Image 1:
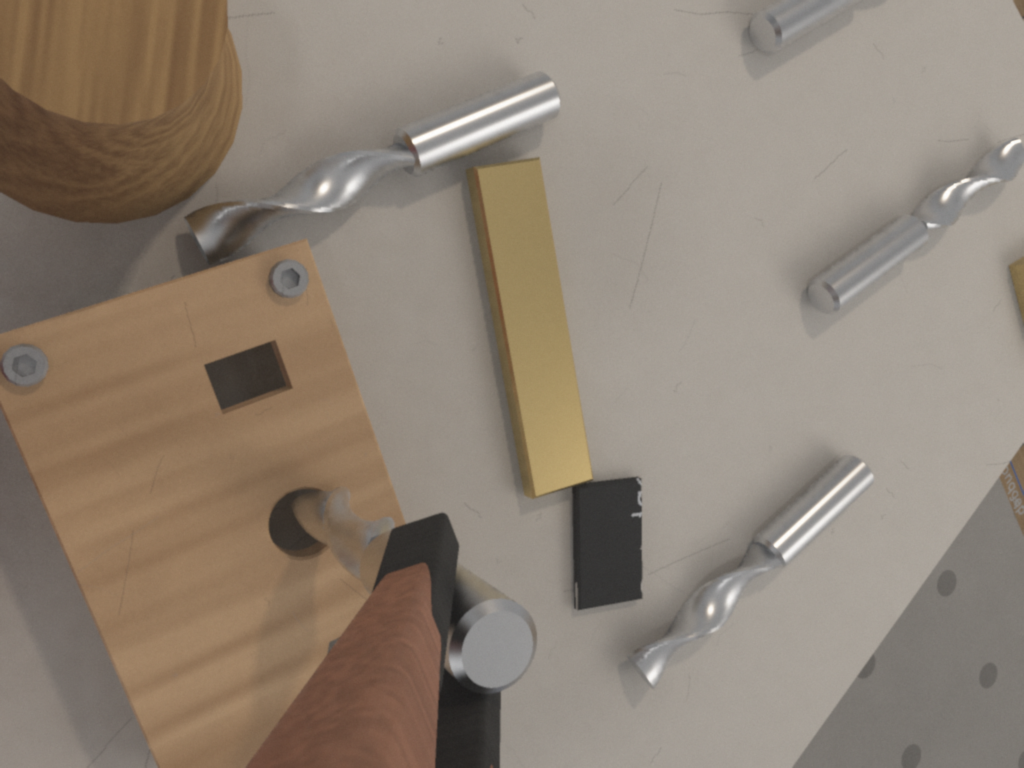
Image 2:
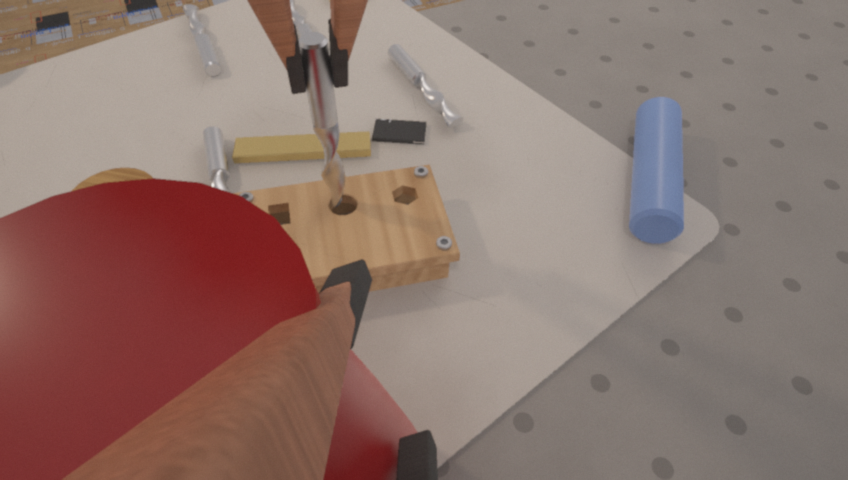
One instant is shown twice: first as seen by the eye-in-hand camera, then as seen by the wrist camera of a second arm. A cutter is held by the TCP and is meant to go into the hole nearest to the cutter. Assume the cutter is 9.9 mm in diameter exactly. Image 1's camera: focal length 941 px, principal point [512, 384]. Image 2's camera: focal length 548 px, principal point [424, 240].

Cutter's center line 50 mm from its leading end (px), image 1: [411, 578]
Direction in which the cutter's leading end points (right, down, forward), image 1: [-0.42, -0.08, 0.90]

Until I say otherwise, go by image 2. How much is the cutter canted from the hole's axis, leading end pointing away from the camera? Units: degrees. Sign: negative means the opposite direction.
0.0

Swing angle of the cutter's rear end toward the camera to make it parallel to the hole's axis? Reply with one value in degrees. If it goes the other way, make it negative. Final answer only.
0.0
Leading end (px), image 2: [336, 199]
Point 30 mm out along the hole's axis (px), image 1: [349, 566]
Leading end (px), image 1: [319, 503]

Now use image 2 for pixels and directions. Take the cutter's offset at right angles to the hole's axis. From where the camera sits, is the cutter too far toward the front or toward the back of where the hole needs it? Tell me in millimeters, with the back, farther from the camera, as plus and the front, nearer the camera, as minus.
+3.6 mm

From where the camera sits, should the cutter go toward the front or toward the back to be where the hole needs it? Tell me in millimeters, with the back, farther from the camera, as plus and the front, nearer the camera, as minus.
-3.6 mm
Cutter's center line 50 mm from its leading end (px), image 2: [322, 105]

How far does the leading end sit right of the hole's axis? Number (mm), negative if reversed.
-2.4

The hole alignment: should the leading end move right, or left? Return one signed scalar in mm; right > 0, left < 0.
+2.4
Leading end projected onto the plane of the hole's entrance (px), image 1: [319, 503]
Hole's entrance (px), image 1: [304, 523]
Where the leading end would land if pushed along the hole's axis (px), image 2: [336, 199]
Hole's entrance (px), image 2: [343, 204]
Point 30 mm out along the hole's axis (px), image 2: [335, 152]

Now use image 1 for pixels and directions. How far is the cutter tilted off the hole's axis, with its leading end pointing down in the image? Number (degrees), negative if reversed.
0.0
